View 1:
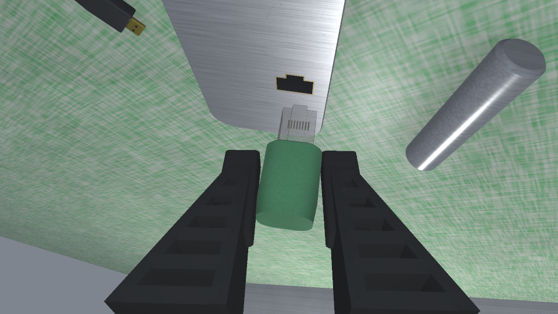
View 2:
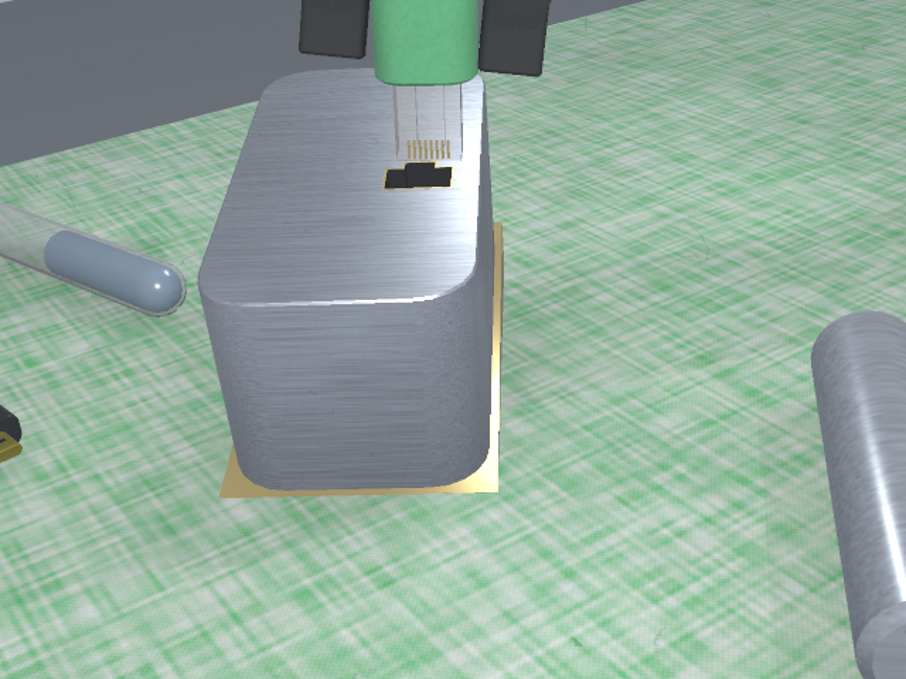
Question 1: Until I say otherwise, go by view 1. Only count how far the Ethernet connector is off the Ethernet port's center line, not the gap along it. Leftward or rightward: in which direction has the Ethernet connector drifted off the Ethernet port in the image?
Rightward
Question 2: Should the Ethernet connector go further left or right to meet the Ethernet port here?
left
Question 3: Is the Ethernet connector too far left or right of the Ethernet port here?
right
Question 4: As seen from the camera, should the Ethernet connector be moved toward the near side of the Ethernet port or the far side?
near
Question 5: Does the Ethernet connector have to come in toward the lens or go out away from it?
in
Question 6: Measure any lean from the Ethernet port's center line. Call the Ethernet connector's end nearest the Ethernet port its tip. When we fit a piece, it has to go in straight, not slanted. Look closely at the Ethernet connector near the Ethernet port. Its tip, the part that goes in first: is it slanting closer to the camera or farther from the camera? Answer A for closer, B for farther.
B
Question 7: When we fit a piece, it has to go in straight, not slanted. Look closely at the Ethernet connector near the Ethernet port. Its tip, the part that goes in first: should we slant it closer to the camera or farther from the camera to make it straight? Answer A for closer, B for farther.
A
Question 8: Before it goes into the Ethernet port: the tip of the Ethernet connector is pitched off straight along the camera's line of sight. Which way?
Away from the lens
